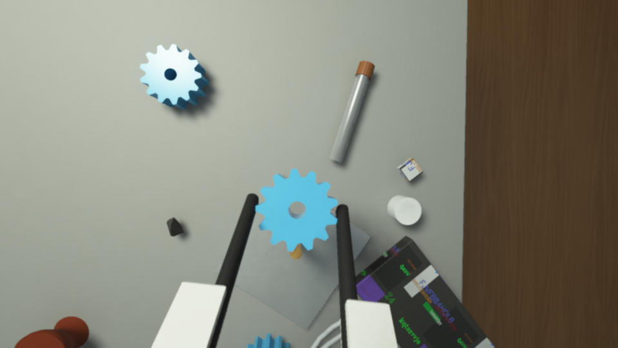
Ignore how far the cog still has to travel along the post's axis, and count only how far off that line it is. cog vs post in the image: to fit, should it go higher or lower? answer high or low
low
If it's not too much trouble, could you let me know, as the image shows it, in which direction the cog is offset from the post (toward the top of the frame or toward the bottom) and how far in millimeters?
Toward the top of the frame, 40 mm
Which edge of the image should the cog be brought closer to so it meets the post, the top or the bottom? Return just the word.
bottom
